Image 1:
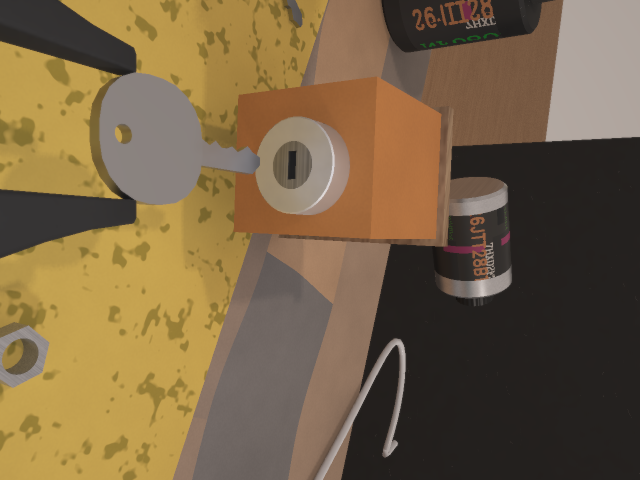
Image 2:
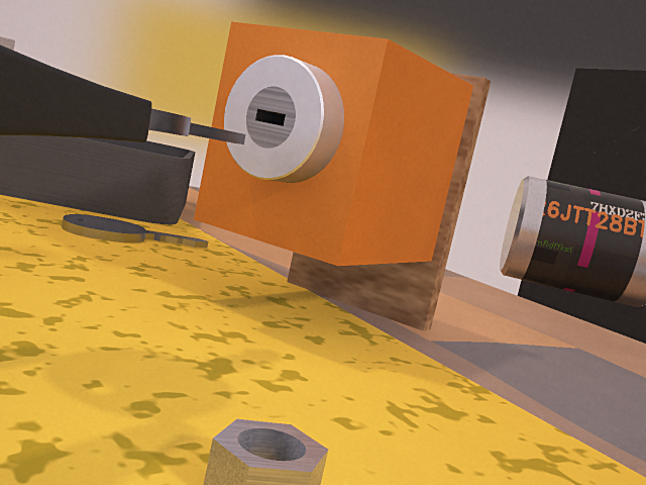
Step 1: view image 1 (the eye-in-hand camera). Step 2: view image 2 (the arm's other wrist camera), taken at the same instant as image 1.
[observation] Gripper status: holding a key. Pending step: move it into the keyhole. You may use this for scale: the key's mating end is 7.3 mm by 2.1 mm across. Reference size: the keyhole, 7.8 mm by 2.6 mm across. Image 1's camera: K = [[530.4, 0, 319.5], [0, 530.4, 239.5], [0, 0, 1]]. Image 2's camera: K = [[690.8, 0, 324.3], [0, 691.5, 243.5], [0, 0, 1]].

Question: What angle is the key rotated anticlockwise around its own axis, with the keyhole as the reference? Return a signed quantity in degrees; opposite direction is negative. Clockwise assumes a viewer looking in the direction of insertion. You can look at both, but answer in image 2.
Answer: 3
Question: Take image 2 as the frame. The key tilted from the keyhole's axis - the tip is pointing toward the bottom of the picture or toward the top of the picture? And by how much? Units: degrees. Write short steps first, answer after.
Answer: Tip at (240, 139)
20 mm back along its center line: (170, 125)
If it were straight, that would be at (170, 125)
The difference has a component of 0.0 px toward the bottom of the picture
At about 5.5 px/mm, that's 0.0 / 5.5 = 0.0 mm
Its tail end leans asin(0.0 / 20) = 0° that way
So: 0°
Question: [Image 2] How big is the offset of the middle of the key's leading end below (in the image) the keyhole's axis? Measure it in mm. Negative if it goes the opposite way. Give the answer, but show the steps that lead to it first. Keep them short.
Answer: Tip at (240, 139), keyhole at (270, 117)
Gap along the axis ≈ 8.2 mm
Pushed straight in, it lands at (264, 144)
Its miss has a component of 27.2 px toward the bottom of the picture
Scale that way ≈ 4.65 px/mm
Offset = 27.2 / 4.65 = 5.8 mm
So: 5.8
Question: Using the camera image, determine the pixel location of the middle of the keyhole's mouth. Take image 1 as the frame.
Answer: (292, 165)
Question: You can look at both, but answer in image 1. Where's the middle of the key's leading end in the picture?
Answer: (256, 161)
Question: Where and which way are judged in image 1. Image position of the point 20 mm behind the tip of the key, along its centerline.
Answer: (203, 151)
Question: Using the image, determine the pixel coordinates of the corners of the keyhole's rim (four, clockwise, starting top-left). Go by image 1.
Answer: (288, 151), (296, 150), (295, 179), (287, 179)
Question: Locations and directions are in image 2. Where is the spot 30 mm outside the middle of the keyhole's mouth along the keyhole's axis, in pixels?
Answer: (169, 91)
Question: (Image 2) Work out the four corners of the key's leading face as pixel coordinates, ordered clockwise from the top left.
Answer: (237, 133), (245, 134), (243, 144), (235, 143)
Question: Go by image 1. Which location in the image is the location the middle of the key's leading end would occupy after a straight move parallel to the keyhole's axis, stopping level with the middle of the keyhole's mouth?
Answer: (275, 165)
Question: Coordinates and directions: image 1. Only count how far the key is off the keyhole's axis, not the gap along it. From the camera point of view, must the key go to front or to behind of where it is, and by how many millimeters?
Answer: To front, 5.8 mm
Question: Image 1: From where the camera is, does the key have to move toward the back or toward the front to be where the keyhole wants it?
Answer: front
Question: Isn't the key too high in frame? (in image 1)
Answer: No
